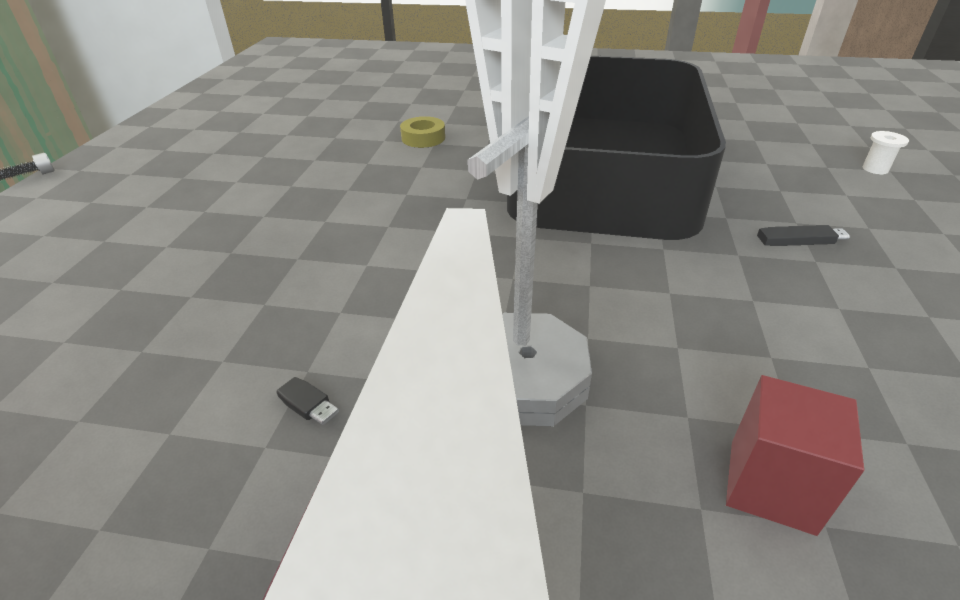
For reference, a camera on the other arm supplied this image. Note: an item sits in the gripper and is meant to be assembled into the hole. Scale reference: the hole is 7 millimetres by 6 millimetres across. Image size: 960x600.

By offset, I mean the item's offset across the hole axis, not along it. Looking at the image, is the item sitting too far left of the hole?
Yes
